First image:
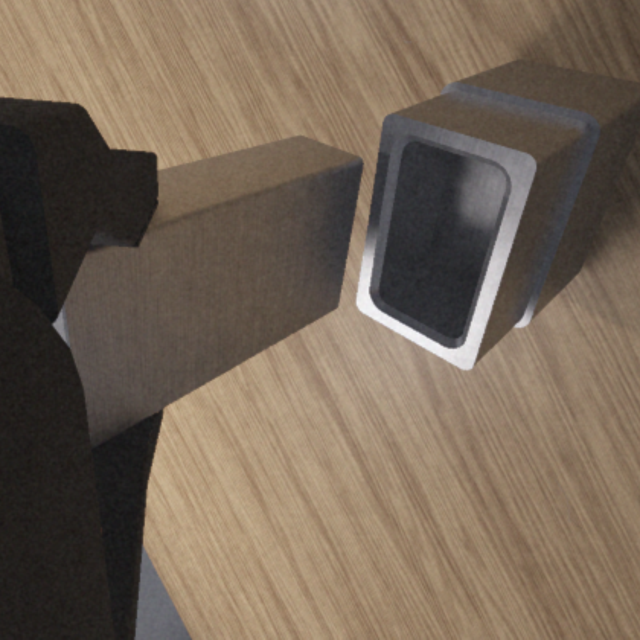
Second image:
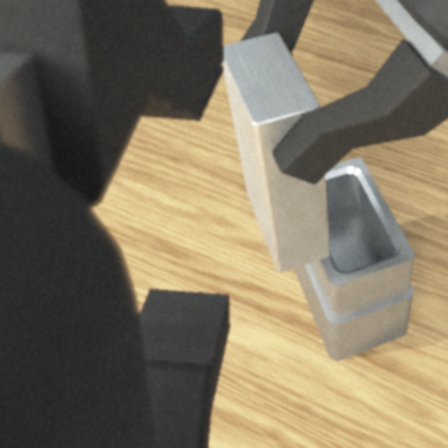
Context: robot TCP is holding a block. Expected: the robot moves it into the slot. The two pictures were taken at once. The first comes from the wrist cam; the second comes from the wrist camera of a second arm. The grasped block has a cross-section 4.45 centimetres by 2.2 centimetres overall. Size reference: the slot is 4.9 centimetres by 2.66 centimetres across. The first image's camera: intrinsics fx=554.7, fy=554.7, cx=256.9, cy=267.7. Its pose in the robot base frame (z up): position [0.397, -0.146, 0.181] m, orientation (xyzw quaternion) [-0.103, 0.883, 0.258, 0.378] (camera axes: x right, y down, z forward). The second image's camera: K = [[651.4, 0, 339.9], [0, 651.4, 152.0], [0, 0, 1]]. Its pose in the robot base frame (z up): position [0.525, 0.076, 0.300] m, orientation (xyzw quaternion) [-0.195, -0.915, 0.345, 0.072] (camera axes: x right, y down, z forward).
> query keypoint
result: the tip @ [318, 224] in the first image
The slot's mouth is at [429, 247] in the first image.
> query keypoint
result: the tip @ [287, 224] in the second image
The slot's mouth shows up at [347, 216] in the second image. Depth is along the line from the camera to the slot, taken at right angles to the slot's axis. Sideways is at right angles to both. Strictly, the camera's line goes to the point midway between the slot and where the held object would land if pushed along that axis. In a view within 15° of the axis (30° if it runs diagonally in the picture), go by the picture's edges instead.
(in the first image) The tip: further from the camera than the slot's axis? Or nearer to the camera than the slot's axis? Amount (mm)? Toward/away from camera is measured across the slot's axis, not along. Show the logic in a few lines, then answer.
The first image: tip at [318, 224], slot at [429, 247]
The second image: tip at [287, 224], slot at [347, 216]
Let g be the gap along the axis, d the offset away from the first image's camera, and s the offset downward in the first image
s ≈ -19.4 mm
In the first image it looks 19.9 mm out along the axis: 0.62 g + 0.78 d + 0.08 s = 19.9
In the second image it looks -3.4 mm out along the axis: 0.58 g - 0.76 d - 0.28 s = -3.4
Solving: g = 10.2 mm, d = 19.4 mm
Answer: 19.4 mm further
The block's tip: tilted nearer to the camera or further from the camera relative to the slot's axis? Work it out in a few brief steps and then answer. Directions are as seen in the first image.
If it were straight, the block would be seen about 47° from end-on
It's seen about 44° from end-on
Its back end leans 47 - 44 = 3° nearer to the camera, so its tip points further from the camera
Answer: further
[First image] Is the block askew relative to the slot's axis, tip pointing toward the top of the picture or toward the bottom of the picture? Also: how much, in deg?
3 deg down
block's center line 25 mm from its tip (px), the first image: [251, 252]
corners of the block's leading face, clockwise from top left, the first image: [298, 135], [364, 159], [337, 308], [283, 276]
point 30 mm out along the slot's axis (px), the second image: [348, 173]
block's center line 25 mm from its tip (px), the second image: [281, 183]
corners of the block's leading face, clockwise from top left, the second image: [248, 195], [295, 181], [330, 255], [279, 273]
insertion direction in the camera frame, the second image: [0.00, 0.66, 0.75]
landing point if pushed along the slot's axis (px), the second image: [289, 238]
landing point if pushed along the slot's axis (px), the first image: [342, 212]
